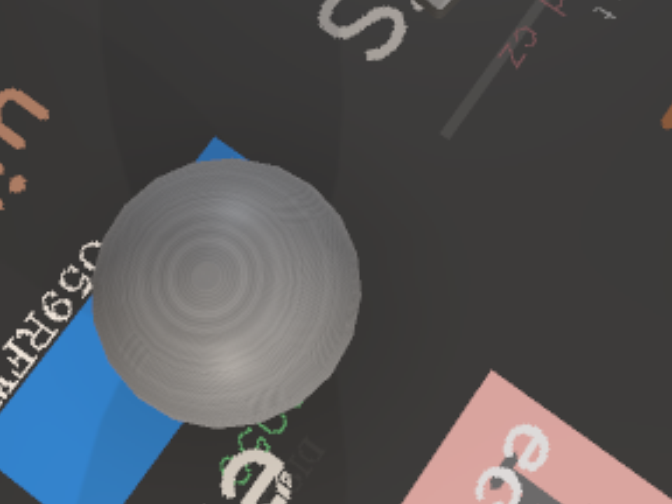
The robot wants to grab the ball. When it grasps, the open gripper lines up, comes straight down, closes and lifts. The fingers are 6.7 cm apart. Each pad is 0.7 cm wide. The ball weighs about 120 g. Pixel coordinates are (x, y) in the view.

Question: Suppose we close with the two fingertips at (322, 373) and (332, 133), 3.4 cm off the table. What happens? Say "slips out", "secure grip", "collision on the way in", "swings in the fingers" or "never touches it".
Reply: collision on the way in
